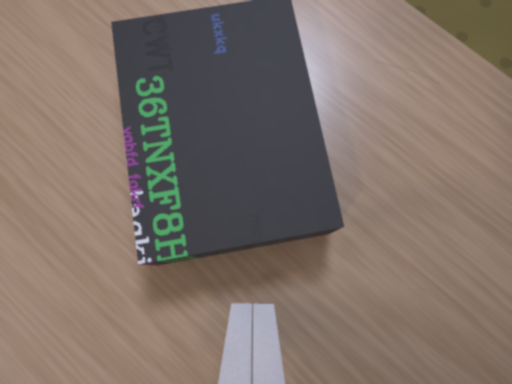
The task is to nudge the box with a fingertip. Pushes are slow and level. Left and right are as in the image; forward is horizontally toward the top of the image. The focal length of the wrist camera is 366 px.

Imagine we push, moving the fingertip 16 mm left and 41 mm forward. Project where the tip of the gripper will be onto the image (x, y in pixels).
(208, 198)

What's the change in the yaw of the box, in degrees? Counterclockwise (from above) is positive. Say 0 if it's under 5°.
-13
